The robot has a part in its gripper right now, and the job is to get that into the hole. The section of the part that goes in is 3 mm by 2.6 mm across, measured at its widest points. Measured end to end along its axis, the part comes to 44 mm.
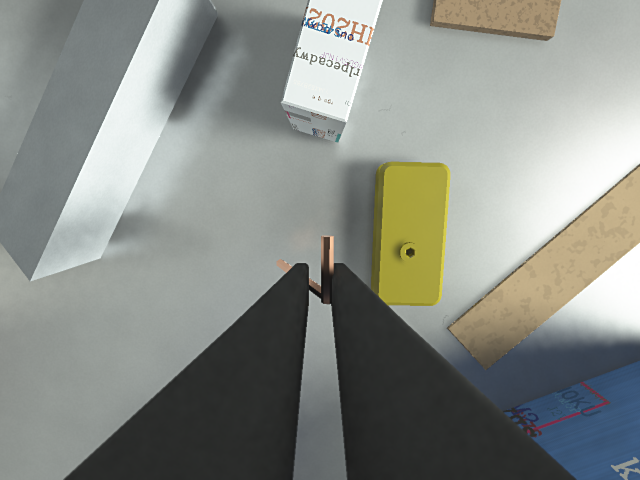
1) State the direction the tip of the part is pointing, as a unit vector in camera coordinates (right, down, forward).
[-0.37, -0.14, 0.92]
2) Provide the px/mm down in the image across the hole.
2.6
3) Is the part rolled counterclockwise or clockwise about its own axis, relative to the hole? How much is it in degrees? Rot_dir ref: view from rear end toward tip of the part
Unclear from this view: probably between 25° clockwise and 6° counterclockwise. I'd look again from closer, or from another side.
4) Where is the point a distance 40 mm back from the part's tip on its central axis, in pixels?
(322, 293)
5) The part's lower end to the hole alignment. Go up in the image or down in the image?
Up
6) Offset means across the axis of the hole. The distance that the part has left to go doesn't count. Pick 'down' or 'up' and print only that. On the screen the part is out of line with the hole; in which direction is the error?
down
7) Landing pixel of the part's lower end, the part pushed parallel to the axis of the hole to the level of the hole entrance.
(283, 256)
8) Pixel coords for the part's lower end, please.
(280, 262)
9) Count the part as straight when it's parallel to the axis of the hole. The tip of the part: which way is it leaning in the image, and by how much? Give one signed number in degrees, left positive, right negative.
22°
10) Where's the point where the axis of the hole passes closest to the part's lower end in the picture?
(418, 258)
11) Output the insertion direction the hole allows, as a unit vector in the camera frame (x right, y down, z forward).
[0.00, -0.15, 0.99]
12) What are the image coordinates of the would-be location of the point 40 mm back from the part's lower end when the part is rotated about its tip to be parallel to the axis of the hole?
(262, 296)
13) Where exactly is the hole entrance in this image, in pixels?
(410, 252)
